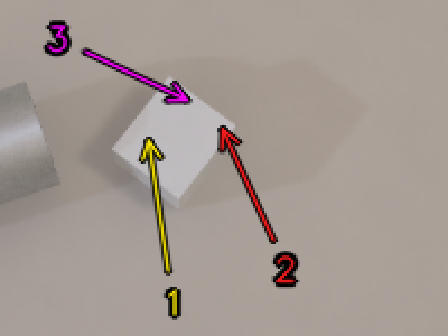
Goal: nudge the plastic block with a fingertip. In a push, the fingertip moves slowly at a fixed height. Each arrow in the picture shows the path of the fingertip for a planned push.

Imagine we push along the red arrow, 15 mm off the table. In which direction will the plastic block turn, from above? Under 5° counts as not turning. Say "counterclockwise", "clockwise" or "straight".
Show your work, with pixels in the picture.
The push goes from [273, 240] to [222, 129].
In the picture, it goes mostly up.
The center of mass is at [174, 144].
The push's line passes right of the center of mass.
Pushing up, right of the center of mass, turns it counterclockwise.
Answer: counterclockwise
